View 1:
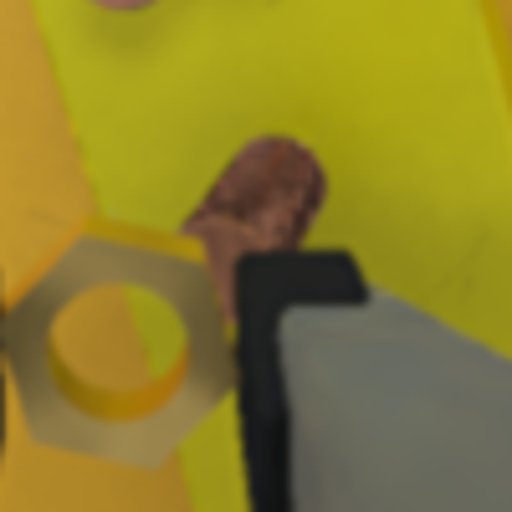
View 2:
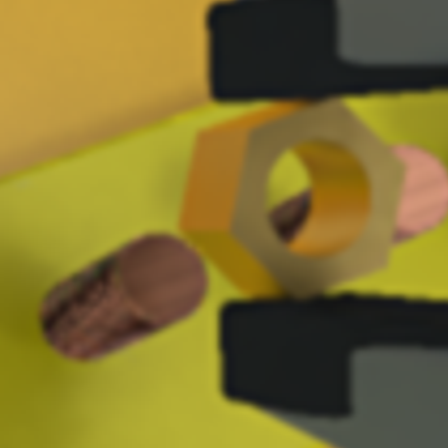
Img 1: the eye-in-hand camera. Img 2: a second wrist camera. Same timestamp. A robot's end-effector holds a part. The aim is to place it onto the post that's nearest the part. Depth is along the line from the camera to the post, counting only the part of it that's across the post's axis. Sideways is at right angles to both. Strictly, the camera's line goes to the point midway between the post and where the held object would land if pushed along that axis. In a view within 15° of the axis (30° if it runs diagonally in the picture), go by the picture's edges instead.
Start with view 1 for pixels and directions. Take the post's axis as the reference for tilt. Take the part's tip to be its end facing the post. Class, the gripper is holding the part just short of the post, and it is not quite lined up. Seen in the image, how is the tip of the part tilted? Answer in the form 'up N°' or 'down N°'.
down 8.3°

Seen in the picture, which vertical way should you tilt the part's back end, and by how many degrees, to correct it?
Down, 8.3°

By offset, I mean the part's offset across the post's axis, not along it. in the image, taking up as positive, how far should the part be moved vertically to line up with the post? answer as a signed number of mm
-1.8 mm
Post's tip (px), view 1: (218, 272)
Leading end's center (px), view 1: (119, 324)
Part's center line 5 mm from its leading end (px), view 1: (118, 345)
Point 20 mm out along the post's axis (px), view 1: (140, 390)
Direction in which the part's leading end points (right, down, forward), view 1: [0.00, -0.10, 0.99]
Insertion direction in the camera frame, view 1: [0.26, -0.24, 0.94]
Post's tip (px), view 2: (163, 276)
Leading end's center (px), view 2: (261, 197)
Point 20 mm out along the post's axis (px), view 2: (274, 217)
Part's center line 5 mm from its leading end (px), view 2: (303, 198)
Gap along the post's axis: 1.48 cm
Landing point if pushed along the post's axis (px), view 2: (180, 242)
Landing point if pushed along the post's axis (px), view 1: (179, 243)
